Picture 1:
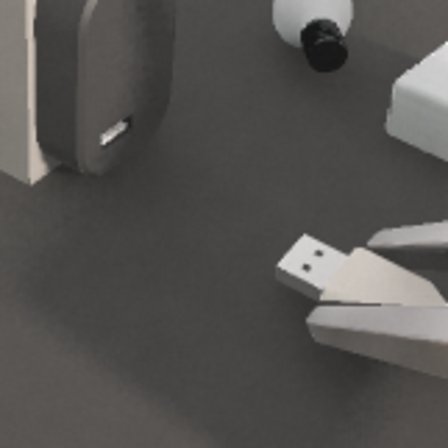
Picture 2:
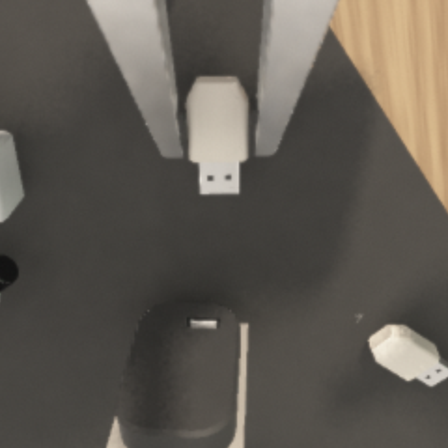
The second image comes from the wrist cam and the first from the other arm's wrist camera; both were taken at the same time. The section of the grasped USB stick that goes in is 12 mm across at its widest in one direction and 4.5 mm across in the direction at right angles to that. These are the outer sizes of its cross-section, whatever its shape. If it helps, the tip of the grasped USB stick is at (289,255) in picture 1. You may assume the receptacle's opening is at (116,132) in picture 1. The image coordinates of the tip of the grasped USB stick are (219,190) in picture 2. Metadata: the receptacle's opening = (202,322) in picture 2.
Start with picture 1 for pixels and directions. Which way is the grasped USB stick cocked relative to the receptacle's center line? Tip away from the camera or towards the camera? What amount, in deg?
towards, 1°

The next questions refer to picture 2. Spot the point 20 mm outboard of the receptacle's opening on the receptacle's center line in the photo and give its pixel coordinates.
(200,281)

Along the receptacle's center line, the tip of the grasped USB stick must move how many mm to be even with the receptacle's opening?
53.9 mm

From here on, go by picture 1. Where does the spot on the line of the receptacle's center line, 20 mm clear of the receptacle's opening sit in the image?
(182,164)

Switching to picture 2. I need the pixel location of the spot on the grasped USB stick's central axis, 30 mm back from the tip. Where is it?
(217,97)

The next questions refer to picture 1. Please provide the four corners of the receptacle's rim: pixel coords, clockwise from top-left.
(101,135), (132,113), (131,129), (100,152)

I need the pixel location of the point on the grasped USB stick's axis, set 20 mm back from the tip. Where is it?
(371,298)

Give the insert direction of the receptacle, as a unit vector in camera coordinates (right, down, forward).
[-0.79, -0.35, 0.51]

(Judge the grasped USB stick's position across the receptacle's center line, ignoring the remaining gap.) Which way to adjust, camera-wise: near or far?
Far.

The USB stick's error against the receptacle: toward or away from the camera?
Toward

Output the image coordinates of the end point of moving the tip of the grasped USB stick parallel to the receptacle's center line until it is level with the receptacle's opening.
(98,160)

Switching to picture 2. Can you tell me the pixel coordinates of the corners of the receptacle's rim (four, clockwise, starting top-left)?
(186,316), (220,318), (219,328), (185,326)

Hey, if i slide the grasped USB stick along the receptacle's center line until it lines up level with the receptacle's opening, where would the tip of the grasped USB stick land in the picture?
(222,314)
